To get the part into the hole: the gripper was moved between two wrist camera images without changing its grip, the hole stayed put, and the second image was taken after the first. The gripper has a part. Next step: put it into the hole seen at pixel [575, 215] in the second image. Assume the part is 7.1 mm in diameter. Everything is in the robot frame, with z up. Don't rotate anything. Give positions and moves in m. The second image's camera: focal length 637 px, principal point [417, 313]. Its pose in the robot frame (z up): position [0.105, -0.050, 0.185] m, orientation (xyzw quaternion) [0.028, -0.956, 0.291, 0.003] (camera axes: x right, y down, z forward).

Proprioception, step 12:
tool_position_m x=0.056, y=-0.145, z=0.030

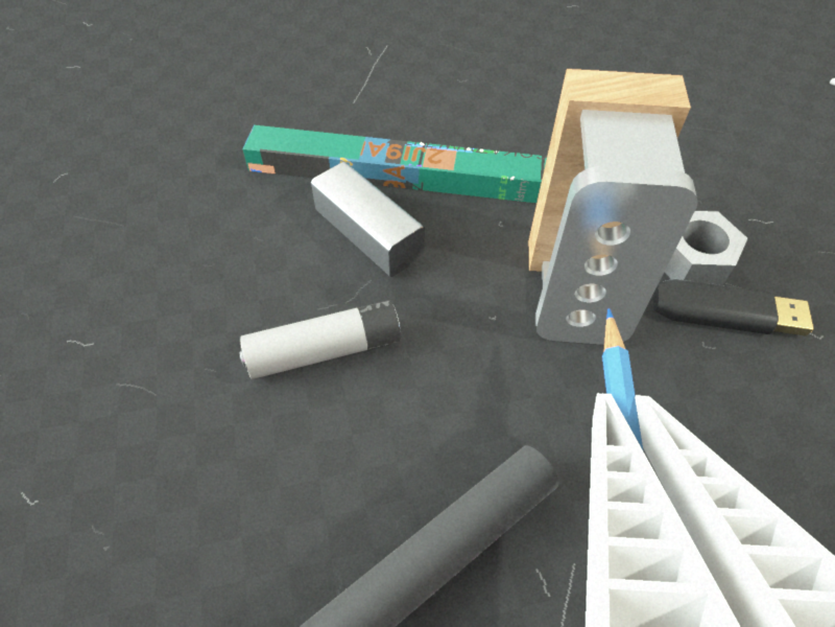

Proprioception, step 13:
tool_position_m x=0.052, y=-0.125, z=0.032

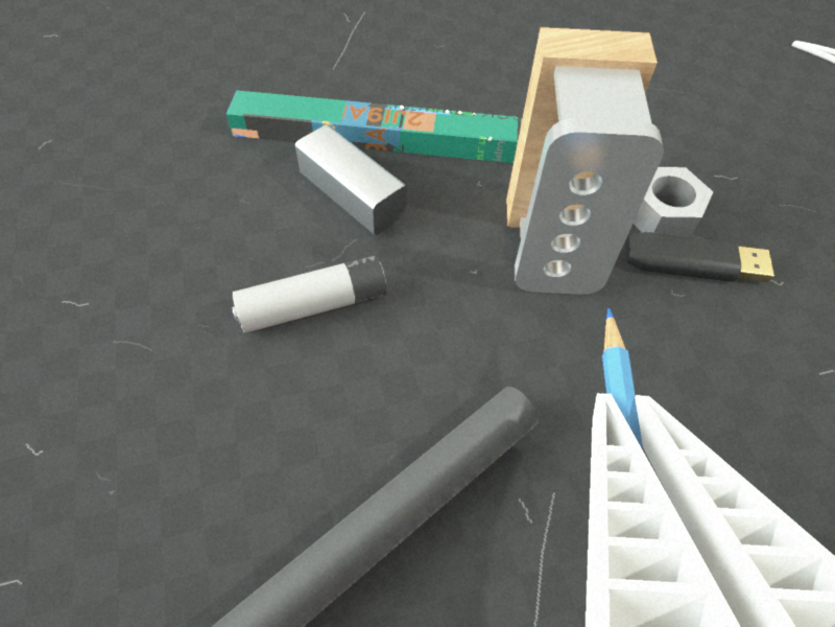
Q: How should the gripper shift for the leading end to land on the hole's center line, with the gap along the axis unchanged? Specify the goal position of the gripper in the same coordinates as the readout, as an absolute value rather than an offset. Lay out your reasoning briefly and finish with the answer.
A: Now at x=0.052, y=-0.125, z=0.032
Move by x=0.010, y=0.000, z=0.011
x: 0.052 + 0.010 = 0.062
y: -0.125 + 0.000 = -0.125
z: 0.032 + 0.011 = 0.043
Final answer: x=0.062, y=-0.125, z=0.043
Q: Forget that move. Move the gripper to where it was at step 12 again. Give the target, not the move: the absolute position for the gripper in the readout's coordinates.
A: x=0.056, y=-0.145, z=0.030
